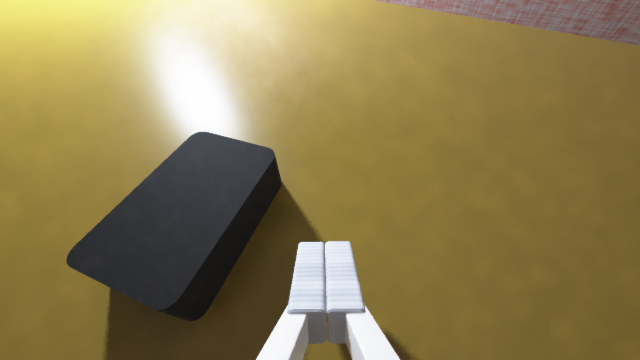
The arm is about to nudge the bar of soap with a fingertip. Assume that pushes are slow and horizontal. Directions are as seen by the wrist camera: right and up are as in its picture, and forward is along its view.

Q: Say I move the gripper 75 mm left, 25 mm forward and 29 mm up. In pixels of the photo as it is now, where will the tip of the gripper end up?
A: (185, 185)

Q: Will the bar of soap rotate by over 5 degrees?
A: Yes.
